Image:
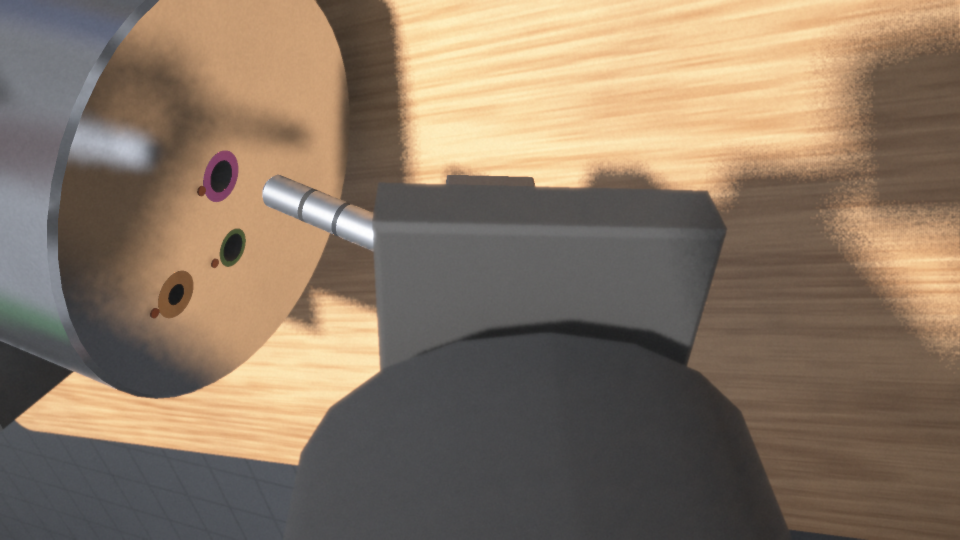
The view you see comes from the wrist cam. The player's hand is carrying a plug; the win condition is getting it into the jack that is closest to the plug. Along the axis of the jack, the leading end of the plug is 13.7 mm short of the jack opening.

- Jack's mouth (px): [221, 176]
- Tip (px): [270, 189]
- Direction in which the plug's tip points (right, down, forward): [-0.88, -0.36, 0.32]
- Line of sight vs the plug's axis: 55 deg
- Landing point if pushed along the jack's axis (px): [210, 170]
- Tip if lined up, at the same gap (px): [280, 194]

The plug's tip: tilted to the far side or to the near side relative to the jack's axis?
Far side

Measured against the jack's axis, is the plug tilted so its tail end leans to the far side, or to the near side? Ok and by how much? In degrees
Near side, 3 deg

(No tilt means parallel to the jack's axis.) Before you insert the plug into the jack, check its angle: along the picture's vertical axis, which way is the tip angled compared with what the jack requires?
Up

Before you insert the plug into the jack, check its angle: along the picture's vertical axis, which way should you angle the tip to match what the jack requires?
Down

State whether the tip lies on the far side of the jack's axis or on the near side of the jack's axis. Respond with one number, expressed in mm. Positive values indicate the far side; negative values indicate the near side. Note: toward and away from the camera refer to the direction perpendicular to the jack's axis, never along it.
-3.8

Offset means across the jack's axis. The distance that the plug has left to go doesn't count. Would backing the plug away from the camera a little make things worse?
No

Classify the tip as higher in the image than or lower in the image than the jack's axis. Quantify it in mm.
Higher, 0.5 mm
